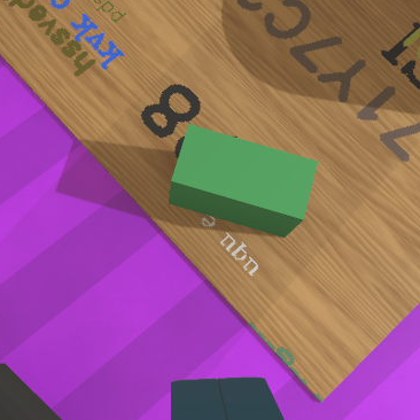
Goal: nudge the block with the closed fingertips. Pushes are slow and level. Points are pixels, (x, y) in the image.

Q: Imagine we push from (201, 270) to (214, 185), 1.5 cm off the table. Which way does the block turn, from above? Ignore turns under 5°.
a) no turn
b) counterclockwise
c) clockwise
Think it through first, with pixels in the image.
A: In the image, it goes mostly up.
The center of mass is at (239, 183).
The push's line passes left of the center of mass.
Pushing up, left of the center of mass, turns it clockwise.
Answer: c
